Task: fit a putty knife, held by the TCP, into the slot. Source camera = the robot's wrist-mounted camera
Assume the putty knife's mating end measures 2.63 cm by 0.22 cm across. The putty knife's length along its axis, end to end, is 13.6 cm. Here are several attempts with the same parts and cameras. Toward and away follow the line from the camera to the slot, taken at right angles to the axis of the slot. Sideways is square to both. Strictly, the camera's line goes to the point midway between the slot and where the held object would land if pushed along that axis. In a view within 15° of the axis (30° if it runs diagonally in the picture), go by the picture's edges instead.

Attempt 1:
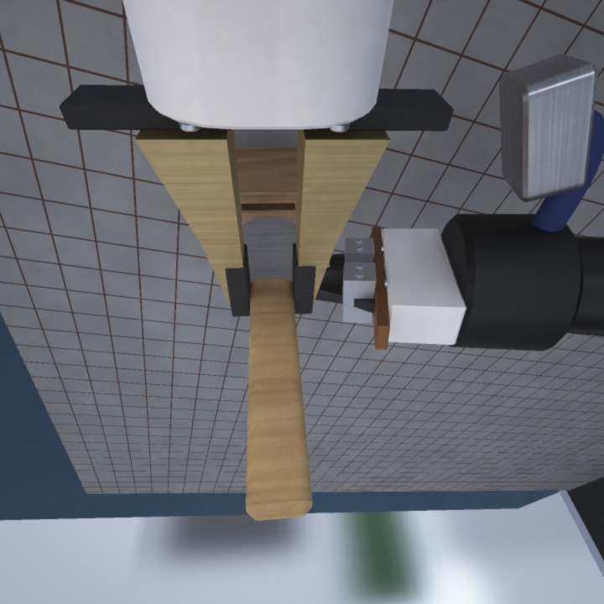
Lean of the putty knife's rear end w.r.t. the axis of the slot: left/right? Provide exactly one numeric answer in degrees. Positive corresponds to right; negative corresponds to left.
0
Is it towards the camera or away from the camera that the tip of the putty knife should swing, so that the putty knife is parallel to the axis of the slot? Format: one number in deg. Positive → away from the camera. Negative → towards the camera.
0
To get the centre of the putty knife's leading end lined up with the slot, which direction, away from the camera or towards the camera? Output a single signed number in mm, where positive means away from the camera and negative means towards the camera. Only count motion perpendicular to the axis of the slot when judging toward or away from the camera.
0.0
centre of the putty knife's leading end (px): [269, 216]
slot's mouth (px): [268, 207]

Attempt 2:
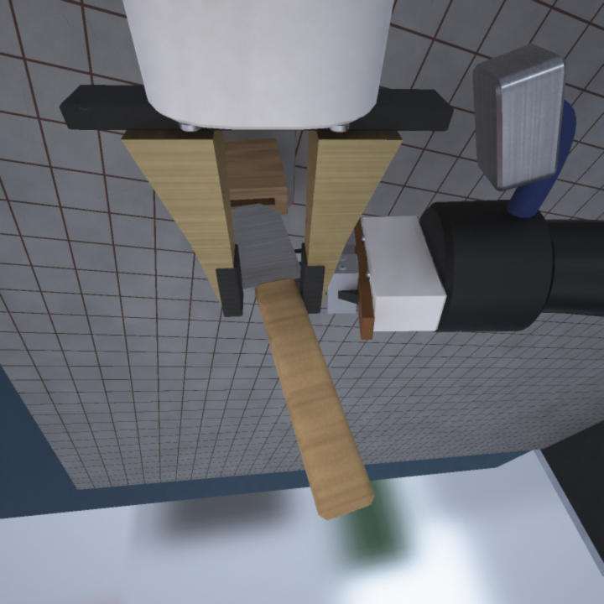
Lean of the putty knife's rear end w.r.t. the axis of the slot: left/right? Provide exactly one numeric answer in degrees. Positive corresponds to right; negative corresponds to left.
8
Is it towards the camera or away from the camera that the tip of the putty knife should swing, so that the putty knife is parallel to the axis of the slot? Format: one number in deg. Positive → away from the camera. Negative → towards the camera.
6
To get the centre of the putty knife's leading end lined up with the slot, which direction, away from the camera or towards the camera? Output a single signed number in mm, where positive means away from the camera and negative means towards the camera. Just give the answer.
6.6
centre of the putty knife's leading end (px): [248, 206]
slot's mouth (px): [248, 203]

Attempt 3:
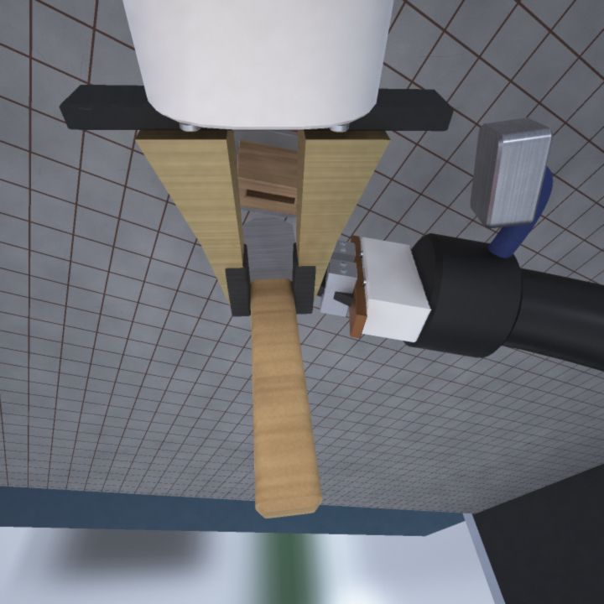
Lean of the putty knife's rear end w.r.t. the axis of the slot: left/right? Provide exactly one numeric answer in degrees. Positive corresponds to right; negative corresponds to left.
2
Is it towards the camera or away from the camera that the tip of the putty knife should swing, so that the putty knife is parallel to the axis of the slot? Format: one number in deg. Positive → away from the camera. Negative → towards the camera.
0
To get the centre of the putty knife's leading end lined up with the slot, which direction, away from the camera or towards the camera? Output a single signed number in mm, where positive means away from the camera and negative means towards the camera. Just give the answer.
4.1
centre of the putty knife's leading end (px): [265, 218]
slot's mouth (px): [271, 197]

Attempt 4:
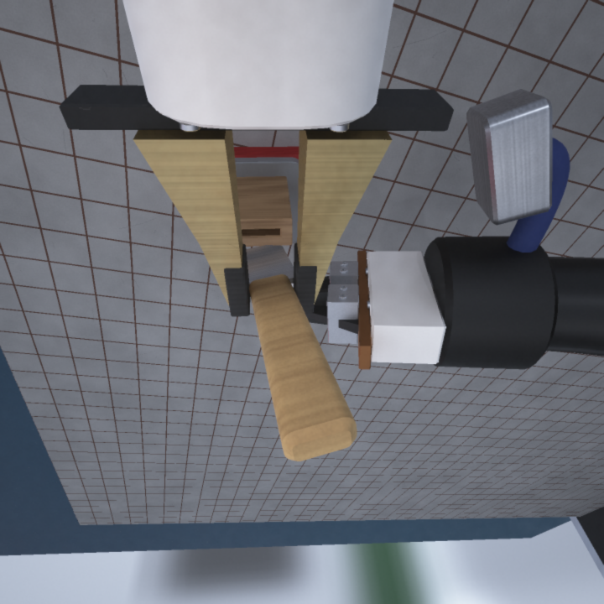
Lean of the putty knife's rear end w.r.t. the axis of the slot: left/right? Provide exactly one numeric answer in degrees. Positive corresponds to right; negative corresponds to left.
6
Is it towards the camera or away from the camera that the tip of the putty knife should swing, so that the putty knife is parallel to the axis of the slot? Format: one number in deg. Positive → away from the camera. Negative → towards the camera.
-16
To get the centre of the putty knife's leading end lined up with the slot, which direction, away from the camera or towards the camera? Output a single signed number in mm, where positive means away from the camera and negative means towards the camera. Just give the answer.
-4.9
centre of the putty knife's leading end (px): [256, 247]
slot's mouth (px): [254, 233]

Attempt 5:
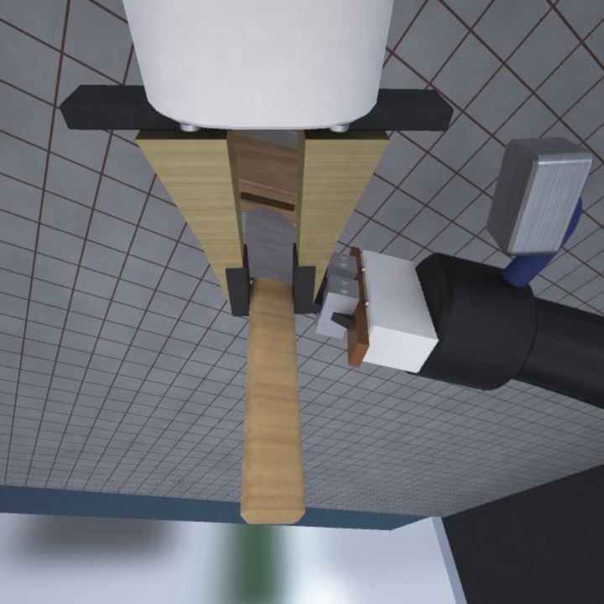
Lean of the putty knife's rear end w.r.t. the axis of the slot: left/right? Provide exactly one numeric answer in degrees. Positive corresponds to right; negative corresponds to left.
-1
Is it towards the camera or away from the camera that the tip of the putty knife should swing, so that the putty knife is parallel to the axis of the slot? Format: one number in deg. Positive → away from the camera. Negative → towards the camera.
4
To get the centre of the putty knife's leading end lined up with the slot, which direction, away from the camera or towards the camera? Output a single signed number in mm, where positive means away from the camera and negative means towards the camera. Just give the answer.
-2.1
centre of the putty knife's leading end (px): [271, 211]
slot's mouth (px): [268, 202]

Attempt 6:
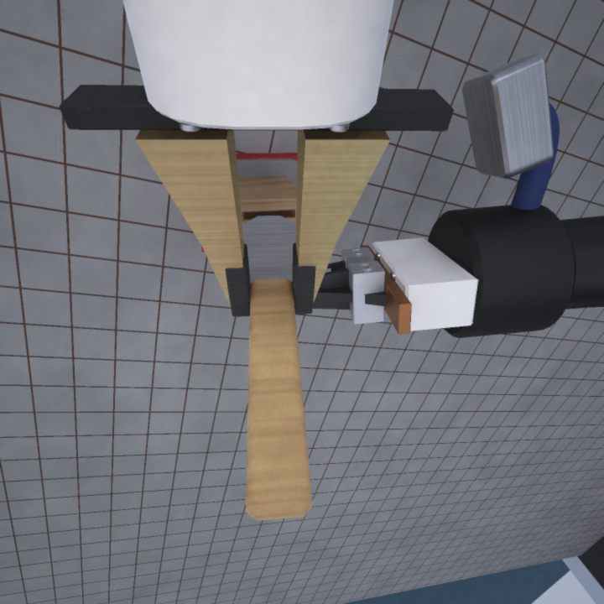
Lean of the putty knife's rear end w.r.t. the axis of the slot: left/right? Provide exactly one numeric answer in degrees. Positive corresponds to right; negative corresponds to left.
-14
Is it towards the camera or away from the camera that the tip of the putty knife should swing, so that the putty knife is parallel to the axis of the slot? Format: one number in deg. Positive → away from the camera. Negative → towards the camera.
10
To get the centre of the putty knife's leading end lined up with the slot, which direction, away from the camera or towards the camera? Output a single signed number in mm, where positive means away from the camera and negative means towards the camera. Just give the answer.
3.3
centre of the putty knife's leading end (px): [269, 216]
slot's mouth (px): [270, 215]

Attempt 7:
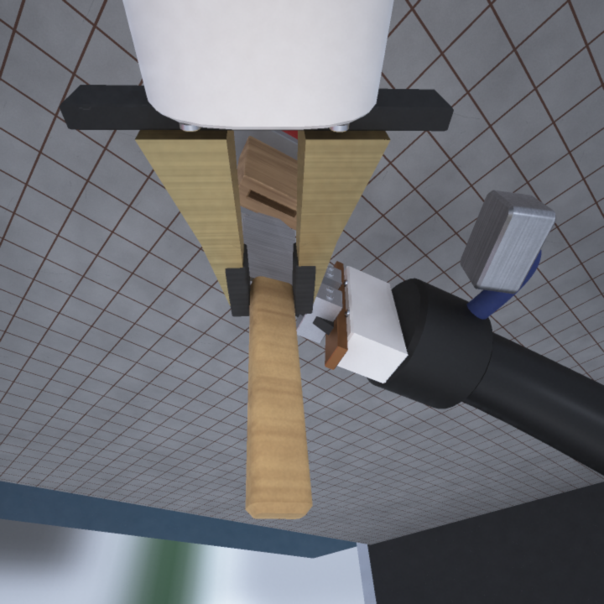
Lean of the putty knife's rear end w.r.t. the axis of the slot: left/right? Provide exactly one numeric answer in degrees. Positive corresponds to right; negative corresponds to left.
2
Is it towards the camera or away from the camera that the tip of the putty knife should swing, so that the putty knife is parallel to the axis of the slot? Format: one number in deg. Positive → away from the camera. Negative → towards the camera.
2
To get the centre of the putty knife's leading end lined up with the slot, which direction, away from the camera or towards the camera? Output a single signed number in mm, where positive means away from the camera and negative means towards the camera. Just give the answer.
1.6
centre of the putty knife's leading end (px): [269, 216]
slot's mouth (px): [273, 205]

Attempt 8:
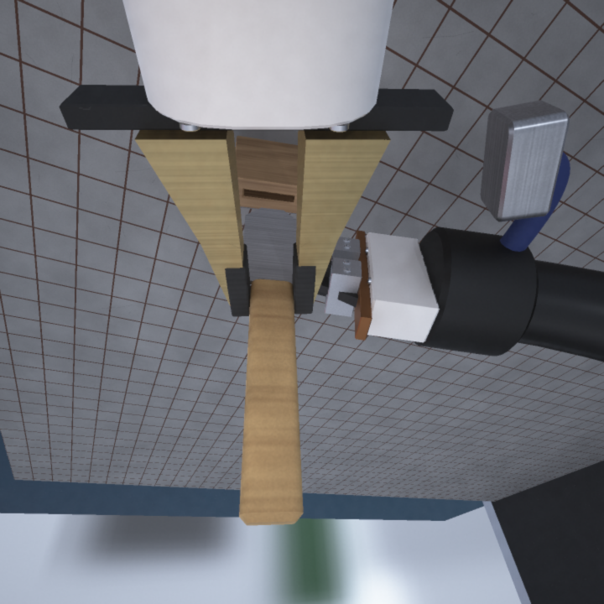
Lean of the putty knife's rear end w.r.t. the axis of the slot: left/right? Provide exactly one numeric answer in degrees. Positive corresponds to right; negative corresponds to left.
-2
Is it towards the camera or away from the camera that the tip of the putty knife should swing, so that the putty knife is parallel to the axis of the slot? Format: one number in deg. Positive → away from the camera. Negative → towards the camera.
5
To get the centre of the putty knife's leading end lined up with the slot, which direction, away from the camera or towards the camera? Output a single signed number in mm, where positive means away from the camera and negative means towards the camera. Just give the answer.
5.9
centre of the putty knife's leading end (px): [272, 209]
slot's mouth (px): [269, 196]
